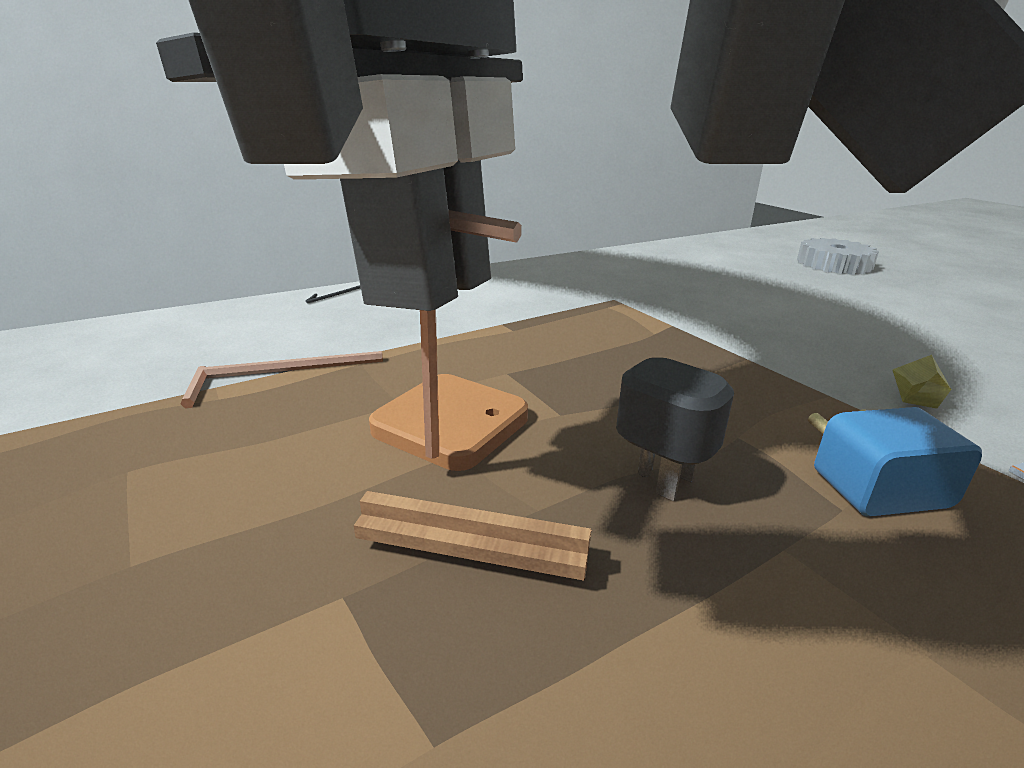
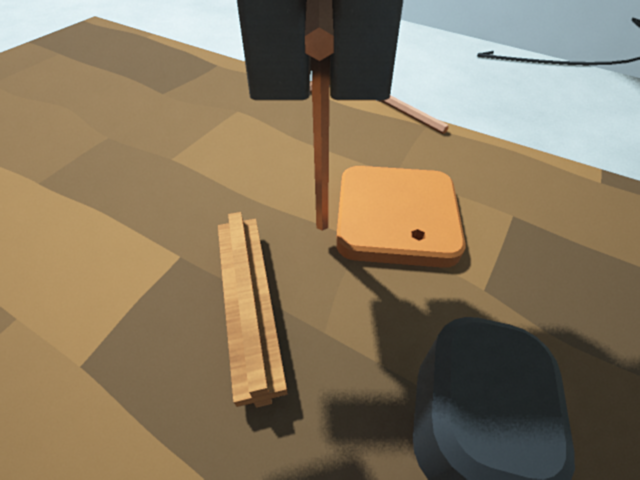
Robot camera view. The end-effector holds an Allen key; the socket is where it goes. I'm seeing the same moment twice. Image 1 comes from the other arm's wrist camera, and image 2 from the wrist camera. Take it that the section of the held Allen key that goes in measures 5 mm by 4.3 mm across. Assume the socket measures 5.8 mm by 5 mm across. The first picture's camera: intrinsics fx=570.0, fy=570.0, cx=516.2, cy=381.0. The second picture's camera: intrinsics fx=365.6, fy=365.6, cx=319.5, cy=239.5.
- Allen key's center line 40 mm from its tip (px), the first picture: [429, 343]
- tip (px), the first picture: [432, 454]

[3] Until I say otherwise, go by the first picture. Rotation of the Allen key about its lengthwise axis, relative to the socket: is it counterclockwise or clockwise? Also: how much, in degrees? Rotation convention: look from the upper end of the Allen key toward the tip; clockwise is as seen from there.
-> counterclockwise, 6°
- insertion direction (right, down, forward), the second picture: [0.00, 0.63, 0.77]

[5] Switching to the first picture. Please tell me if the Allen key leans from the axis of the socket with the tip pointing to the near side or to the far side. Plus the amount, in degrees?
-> far side, 2°

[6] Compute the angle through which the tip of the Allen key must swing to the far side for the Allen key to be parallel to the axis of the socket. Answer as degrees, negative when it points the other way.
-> -2

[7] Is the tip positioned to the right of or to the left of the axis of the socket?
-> left
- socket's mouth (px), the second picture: [418, 234]

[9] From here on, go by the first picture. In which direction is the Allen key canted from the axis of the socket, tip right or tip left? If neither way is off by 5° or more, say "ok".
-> ok
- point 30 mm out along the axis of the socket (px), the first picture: [492, 338]
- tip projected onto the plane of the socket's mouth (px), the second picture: [322, 228]

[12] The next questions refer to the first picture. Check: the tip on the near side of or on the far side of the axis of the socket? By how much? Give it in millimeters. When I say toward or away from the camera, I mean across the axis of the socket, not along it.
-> near side, 28.0 mm

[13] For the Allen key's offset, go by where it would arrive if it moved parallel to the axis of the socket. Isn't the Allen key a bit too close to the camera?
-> Yes
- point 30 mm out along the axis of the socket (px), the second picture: [439, 170]
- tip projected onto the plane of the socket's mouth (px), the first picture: [432, 458]
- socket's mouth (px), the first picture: [492, 412]
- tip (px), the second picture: [322, 225]
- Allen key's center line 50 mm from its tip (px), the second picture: [320, 101]
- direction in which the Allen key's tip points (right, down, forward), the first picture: [-0.05, 0.87, 0.49]
